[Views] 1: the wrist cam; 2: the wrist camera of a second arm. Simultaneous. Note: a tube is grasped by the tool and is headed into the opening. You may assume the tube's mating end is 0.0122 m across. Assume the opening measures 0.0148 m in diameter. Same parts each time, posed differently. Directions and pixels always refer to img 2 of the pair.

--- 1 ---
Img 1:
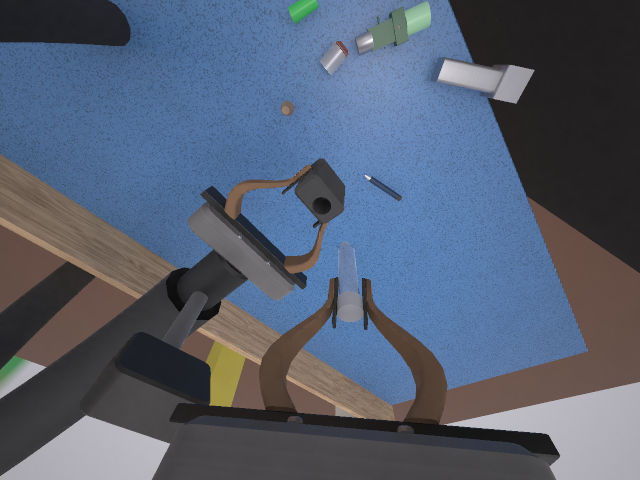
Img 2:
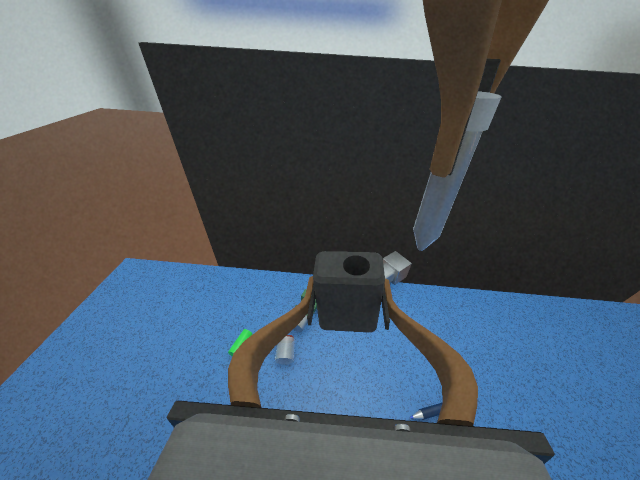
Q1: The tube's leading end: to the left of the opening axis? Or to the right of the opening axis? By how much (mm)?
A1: 31 mm right
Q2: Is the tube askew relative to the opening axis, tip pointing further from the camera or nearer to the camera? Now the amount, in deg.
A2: 2° nearer

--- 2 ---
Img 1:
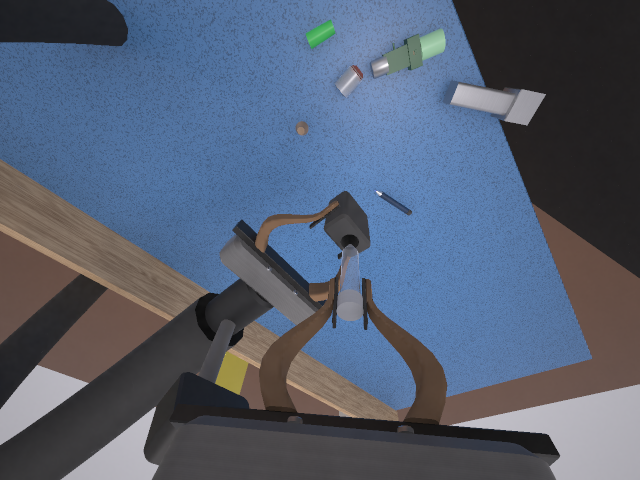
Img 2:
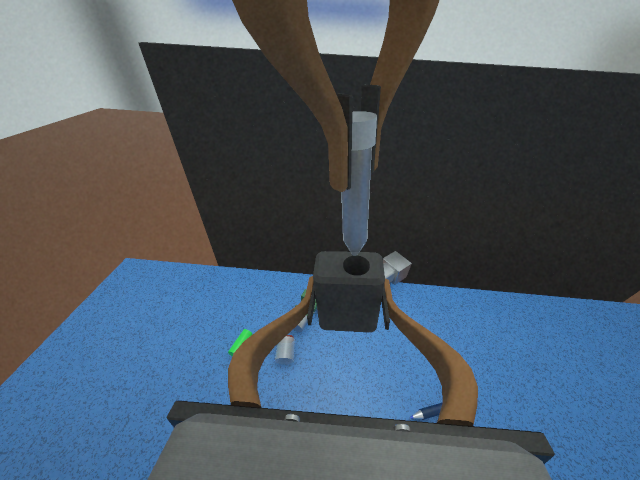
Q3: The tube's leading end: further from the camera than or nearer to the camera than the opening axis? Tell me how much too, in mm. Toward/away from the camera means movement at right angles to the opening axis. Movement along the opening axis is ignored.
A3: 1 mm further
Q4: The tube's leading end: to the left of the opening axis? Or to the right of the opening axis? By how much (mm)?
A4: 1 mm left
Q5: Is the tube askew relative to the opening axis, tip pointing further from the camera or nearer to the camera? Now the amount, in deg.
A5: 1° nearer
